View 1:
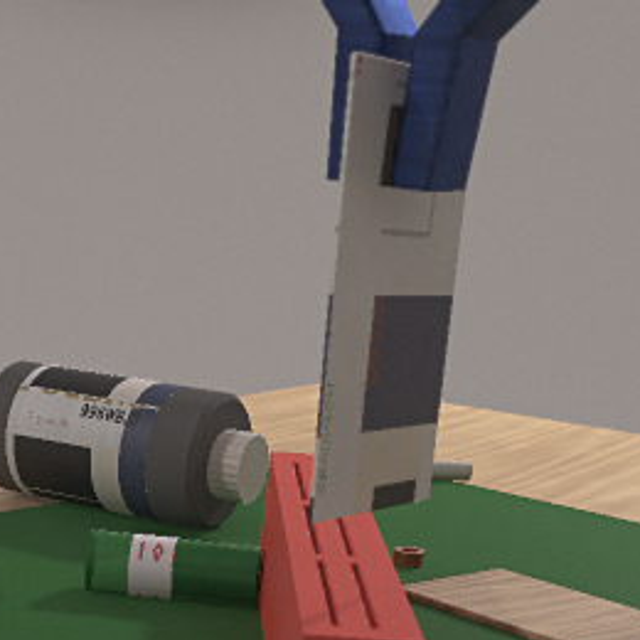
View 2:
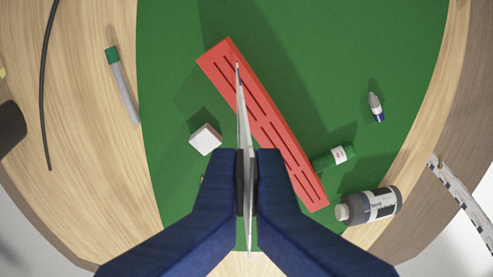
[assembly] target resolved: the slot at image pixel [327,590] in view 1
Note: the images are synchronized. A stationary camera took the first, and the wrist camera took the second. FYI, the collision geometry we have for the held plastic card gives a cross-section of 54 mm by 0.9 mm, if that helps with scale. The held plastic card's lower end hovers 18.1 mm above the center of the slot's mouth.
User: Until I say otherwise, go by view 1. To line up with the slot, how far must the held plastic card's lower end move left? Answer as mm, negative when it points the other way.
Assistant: 7
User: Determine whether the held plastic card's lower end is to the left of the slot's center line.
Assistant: No
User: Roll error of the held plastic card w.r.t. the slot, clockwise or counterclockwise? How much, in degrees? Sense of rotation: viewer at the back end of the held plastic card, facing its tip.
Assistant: 33° clockwise
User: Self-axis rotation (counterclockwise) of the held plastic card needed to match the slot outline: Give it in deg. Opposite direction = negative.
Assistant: 33
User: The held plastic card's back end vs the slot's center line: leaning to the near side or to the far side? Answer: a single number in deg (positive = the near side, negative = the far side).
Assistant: -3
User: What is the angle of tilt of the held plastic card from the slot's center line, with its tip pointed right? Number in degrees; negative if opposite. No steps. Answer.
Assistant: 2
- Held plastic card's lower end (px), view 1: (371, 511)
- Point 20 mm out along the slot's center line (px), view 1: (339, 499)
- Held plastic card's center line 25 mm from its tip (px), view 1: (384, 390)
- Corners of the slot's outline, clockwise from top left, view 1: (317, 561), (323, 561), (339, 624), (332, 623)
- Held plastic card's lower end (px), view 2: (237, 102)
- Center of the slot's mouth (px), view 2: (245, 86)
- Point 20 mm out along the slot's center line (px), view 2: (246, 96)
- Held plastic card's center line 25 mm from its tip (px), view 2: (239, 122)
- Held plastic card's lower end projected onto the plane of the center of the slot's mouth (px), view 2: (237, 92)
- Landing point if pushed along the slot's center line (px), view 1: (360, 592)
